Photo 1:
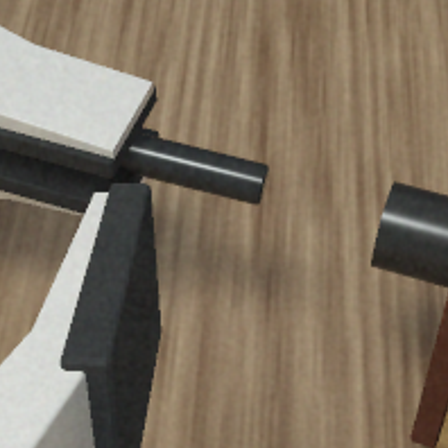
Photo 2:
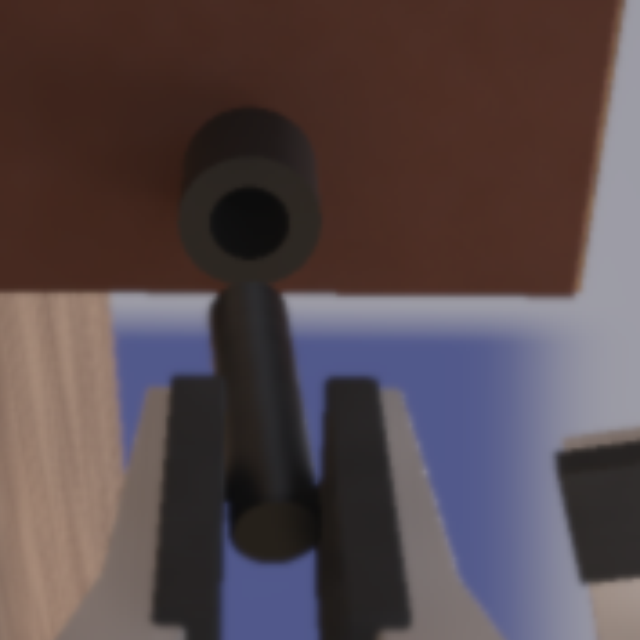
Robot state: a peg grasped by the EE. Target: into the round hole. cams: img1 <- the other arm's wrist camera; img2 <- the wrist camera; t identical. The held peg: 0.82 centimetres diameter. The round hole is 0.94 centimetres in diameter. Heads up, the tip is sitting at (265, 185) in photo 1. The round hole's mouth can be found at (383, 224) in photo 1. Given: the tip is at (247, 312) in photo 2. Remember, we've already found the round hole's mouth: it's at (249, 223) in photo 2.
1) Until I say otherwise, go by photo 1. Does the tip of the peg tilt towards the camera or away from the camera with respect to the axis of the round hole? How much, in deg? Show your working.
Tip at (265, 185)
20 mm back along its center line: (165, 160)
If it were straight, that would be at (168, 159)
The difference has a component of 3.3 px towards the camera
At about 1.45 px/mm, that's 3.3 / 1.45 = 2.3 mm
Its tail end leans asin(2.3 / 20) = 7° that way, so its tip points away from the camera
Answer: Away, 7°

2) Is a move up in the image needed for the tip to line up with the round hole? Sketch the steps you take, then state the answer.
Tip at (265, 185), round hole at (383, 224)
Gap along the axis ≈ 24.1 mm
Pushed straight in, it lands at (385, 218)
Its miss has a component of 6.2 px up in the image
Scale that way ≈ 5.29 px/mm
Offset = 6.2 / 5.29 = 1.2 mm
Answer: No

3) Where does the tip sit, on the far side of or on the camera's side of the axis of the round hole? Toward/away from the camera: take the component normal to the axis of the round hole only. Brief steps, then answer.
Photo 1: tip at (265, 185), round hole at (383, 224)
Photo 2: tip at (247, 312), round hole at (249, 223)
Let g be the gap along the axis, d the offset away from photo 1's camera, and s the offset downward in photo 1
s ≈ -1.2 mm
In photo 1 it looks 23.9 mm out along the axis: 1.0 g - 0.08 d = 23.9
In photo 2 it looks -0.2 mm across the axis (right is positive): -0.76 d - 0.65 s = -0.2
Solving: g = 24.0 mm, d = 1.3 mm
Answer: Far side
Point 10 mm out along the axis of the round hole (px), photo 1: (332, 210)
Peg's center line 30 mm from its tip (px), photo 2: (273, 510)
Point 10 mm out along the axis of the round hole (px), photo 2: (249, 263)
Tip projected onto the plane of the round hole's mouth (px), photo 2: (247, 210)

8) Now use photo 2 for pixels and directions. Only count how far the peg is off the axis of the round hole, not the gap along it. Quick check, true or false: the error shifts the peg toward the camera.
True

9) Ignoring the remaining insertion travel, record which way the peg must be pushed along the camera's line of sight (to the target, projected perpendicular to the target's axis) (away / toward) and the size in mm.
Away, 1.7 mm
